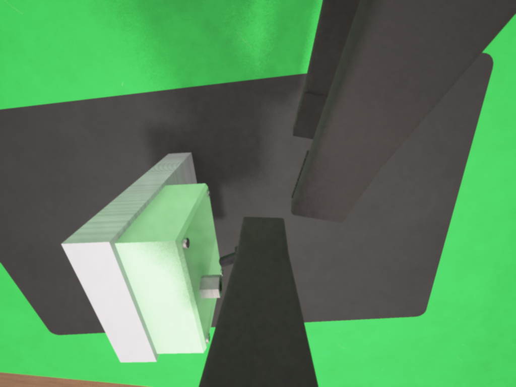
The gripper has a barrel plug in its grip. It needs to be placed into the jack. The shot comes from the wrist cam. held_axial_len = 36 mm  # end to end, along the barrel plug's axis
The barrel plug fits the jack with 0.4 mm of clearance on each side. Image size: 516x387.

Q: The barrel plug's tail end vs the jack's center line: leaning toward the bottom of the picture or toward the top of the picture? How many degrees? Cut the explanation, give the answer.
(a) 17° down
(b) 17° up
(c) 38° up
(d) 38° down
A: b
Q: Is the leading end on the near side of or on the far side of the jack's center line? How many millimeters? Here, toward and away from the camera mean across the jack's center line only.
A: Unclear from this view: probably between 20.0 mm to the near side and 8.0 mm to the near side. I'd look again from closer, or from another side.
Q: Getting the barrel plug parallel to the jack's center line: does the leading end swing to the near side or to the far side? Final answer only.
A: Near side
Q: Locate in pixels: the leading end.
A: (220, 262)
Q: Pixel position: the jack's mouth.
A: (220, 285)
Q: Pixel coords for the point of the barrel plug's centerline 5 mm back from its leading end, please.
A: (228, 259)
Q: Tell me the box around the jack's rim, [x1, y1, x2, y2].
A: [219, 280, 221, 291]
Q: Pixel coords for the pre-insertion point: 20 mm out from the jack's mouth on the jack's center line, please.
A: (254, 284)
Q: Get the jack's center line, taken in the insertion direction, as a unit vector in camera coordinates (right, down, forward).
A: [-1.00, 0.05, 0.05]
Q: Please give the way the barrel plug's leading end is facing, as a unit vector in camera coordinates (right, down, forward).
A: [-0.92, 0.36, 0.12]
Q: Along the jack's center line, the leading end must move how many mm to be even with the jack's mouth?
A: 2.8 mm
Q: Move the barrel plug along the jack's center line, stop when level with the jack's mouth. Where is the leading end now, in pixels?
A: (215, 263)
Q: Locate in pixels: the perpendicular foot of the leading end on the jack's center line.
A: (225, 285)
